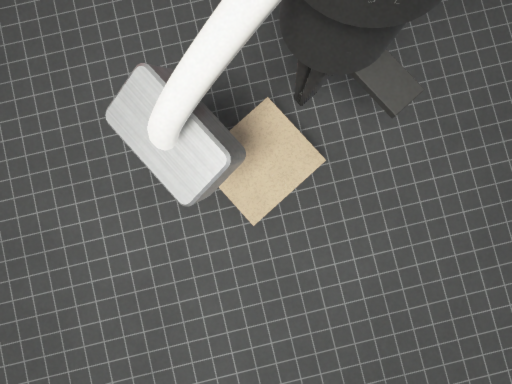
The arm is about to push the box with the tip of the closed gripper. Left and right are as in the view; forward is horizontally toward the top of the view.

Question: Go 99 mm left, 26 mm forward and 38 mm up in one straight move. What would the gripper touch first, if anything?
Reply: Nothing
